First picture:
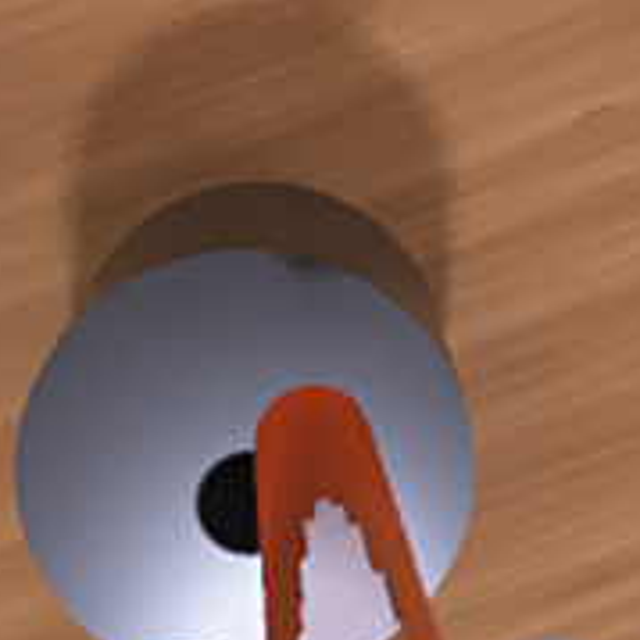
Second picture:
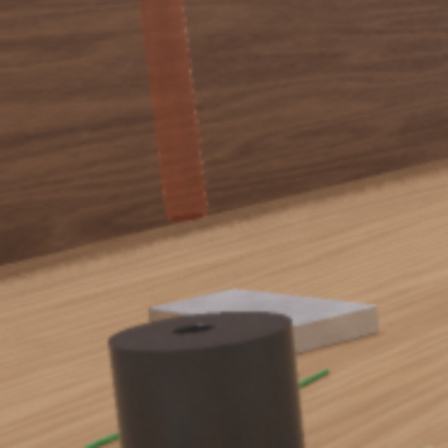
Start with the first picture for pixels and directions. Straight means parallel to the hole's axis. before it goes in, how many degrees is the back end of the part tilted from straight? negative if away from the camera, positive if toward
+3°
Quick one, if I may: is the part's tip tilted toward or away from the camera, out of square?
Away
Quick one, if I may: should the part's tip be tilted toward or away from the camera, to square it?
Toward
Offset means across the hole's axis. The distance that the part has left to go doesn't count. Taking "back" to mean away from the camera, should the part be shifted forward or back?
back
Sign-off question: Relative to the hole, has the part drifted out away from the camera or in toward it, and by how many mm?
In toward the camera, 18.6 mm
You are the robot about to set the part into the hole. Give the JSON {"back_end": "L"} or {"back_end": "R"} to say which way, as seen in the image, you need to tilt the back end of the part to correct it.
{"back_end": "L"}
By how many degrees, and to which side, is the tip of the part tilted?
2° to the left
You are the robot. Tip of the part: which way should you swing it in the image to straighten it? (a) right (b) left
a
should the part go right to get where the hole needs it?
no
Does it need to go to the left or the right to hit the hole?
left
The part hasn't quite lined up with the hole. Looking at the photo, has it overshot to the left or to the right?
It has overshot to the right.
